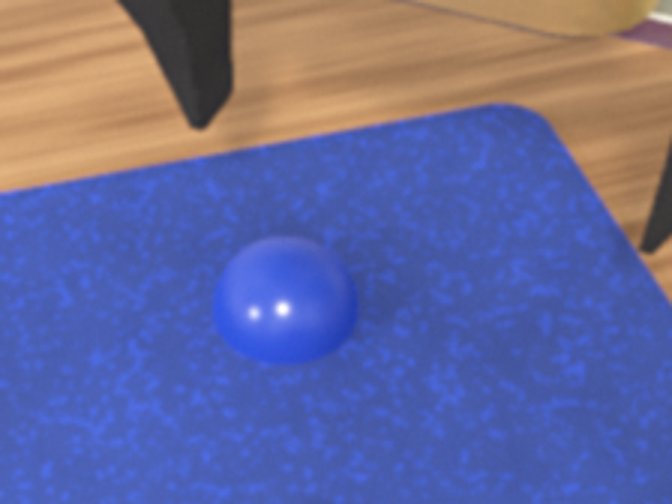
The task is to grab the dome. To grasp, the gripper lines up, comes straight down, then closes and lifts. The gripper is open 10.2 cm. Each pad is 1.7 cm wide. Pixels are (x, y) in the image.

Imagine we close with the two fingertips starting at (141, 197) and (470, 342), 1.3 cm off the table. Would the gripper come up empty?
Yes.
